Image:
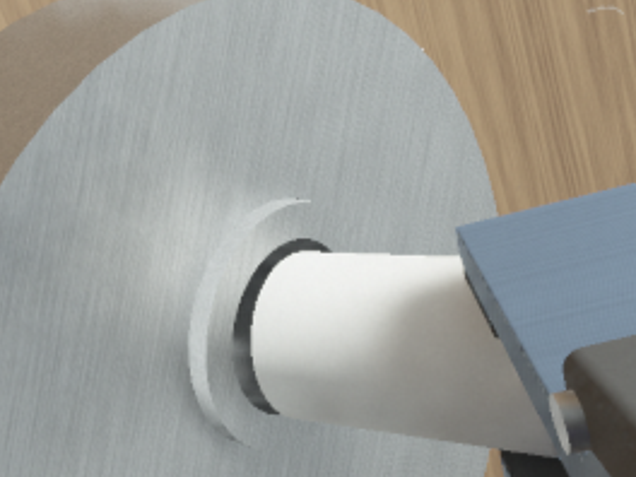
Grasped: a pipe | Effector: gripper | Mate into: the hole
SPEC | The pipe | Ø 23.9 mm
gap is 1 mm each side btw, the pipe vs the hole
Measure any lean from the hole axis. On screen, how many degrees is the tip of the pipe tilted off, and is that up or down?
8°, down
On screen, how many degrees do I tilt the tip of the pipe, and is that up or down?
8°, up
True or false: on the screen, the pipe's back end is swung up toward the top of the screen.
True
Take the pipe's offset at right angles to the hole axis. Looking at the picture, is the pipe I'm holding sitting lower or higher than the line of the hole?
lower
